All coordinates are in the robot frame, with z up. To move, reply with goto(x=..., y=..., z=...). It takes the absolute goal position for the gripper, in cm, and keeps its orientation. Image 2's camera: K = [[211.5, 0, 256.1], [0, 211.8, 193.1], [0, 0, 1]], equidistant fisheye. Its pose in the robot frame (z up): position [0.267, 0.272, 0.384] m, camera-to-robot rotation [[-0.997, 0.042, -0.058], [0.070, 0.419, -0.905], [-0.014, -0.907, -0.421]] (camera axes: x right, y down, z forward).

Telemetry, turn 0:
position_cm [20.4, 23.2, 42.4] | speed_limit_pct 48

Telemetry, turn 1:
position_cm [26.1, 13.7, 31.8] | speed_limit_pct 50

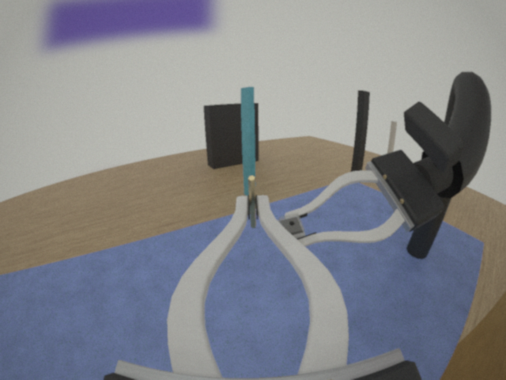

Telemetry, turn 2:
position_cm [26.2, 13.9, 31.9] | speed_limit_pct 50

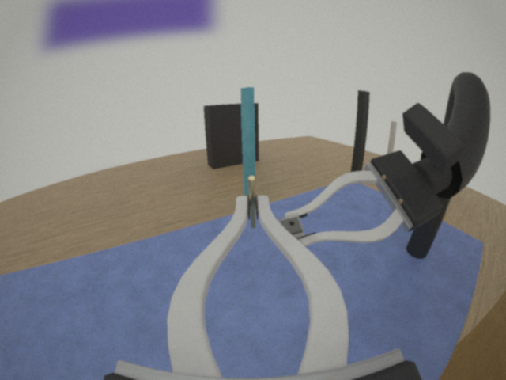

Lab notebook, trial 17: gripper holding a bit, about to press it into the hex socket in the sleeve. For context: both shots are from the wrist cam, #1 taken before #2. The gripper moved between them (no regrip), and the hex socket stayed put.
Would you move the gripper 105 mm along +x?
goto(x=36.7, y=13.9, z=31.9)
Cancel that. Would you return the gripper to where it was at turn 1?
goto(x=26.1, y=13.7, z=31.8)
